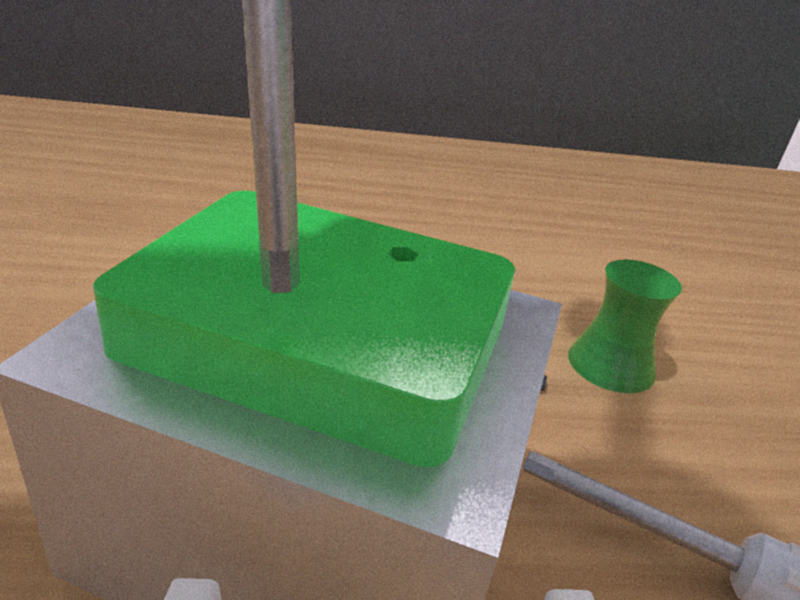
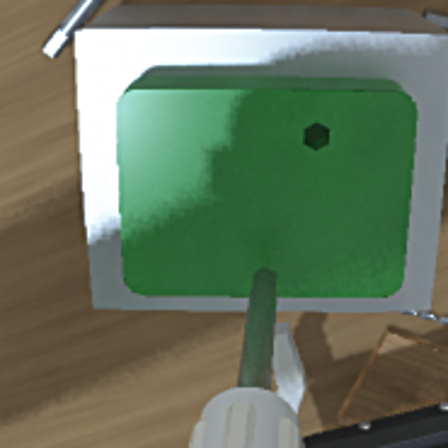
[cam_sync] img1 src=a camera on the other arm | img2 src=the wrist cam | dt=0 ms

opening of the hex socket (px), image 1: (403, 254)
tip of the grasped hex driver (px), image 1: (281, 285)
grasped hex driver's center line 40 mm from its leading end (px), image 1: (270, 86)
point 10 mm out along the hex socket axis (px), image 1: (407, 219)
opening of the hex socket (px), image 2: (316, 136)
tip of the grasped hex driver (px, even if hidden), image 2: (265, 277)
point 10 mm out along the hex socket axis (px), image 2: (319, 146)
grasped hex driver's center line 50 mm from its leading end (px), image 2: (255, 372)
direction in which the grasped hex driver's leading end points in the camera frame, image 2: [0.06, -0.37, 0.93]
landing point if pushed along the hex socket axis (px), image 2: (264, 266)
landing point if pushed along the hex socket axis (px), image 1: (280, 317)
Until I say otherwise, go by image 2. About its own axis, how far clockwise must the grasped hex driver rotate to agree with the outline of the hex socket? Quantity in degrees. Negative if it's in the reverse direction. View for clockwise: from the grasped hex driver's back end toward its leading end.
-1
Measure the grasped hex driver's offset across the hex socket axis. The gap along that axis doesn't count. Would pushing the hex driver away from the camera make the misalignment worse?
Yes
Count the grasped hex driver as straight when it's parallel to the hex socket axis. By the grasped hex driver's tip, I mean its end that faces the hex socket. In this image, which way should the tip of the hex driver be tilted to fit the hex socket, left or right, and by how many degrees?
Left, 3 degrees
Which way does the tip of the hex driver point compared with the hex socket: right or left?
Right
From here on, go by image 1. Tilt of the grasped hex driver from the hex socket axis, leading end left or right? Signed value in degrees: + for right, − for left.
3
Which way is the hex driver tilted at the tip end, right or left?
Right
